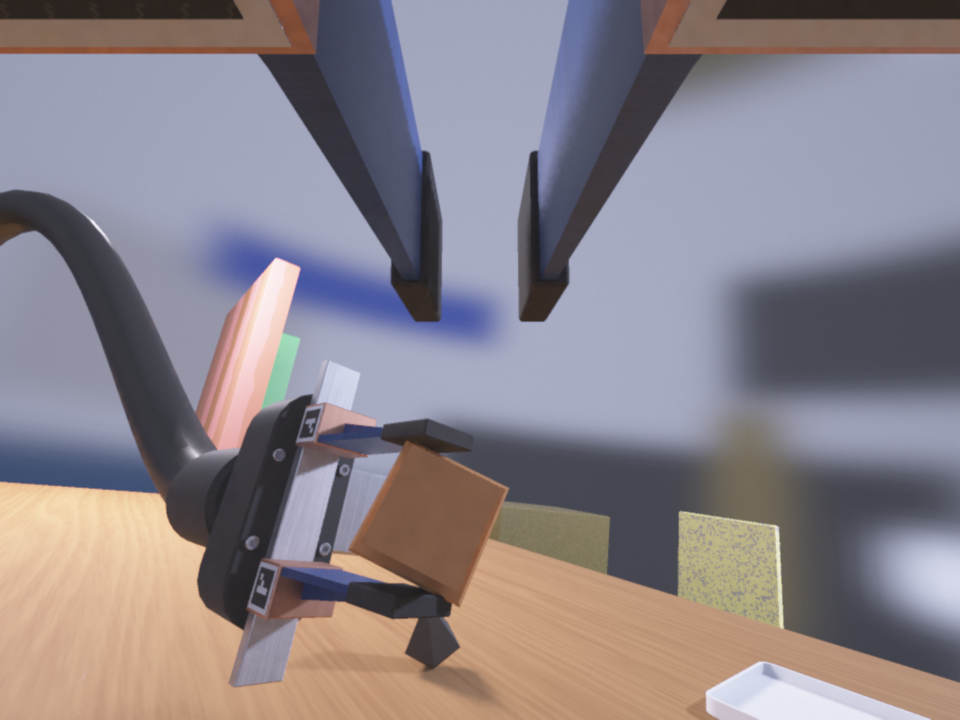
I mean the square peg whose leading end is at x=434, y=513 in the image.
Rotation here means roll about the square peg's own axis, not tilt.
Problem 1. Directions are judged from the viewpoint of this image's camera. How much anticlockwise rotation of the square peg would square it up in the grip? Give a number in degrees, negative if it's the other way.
18
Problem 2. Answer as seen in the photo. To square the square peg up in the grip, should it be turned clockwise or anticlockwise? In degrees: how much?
anticlockwise, 18 degrees
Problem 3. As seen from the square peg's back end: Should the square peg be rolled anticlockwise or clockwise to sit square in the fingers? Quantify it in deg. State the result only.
clockwise, 18 degrees
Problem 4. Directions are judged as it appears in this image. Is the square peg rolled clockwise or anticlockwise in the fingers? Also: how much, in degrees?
clockwise, 18 degrees
